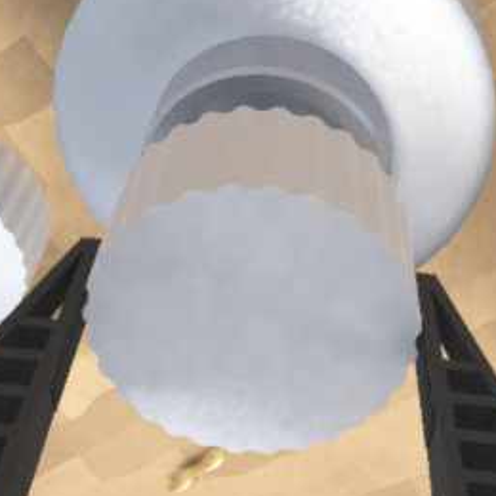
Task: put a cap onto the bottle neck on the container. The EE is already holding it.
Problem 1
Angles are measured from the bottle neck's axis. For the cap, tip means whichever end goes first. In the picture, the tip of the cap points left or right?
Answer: left

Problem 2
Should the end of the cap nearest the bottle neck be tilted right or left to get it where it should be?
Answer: right

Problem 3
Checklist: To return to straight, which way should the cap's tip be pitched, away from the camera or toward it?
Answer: The tip should be pitched 4° toward the camera.

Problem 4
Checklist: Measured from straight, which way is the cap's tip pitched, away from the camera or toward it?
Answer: The tip is pitched 4° away from the camera.

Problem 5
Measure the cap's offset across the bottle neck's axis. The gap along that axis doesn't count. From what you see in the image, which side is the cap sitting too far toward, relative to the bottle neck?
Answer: The right

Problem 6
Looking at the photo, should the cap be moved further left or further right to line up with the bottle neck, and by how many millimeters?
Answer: Further left, 1.2 mm

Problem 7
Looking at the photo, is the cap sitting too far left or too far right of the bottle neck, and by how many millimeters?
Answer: Too far right, 1.2 mm

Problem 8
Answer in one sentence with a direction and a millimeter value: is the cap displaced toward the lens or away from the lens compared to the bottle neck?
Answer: It is displaced 1.8 mm away from the lens.
